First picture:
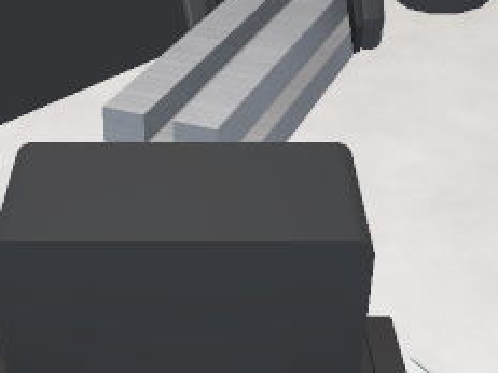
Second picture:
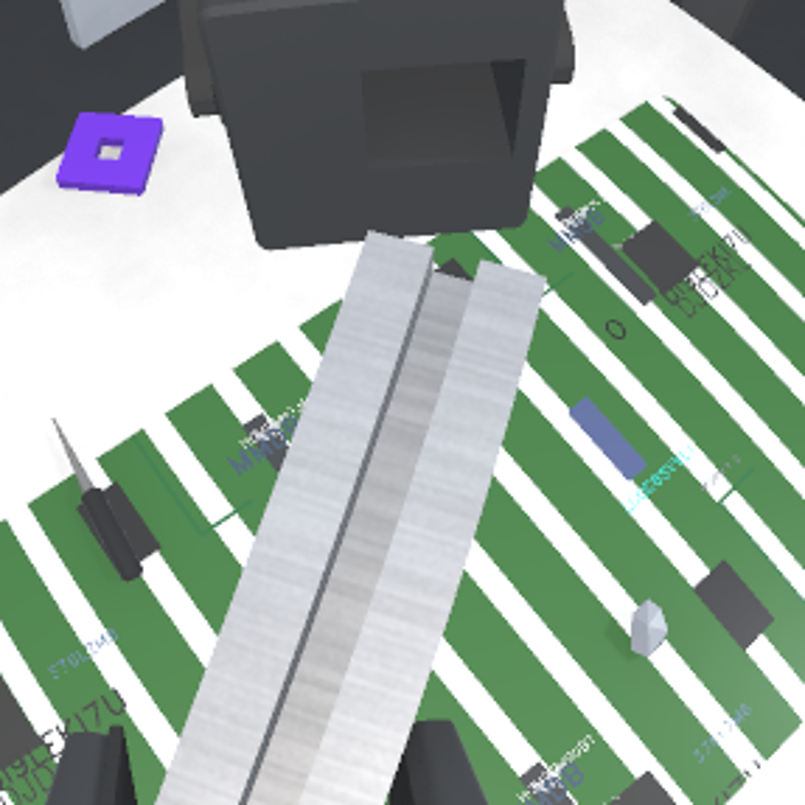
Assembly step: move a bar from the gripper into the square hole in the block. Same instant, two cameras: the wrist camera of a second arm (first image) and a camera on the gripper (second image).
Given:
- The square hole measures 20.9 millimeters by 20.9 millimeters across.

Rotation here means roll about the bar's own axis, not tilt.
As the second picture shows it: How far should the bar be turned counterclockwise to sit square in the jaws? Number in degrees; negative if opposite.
-10
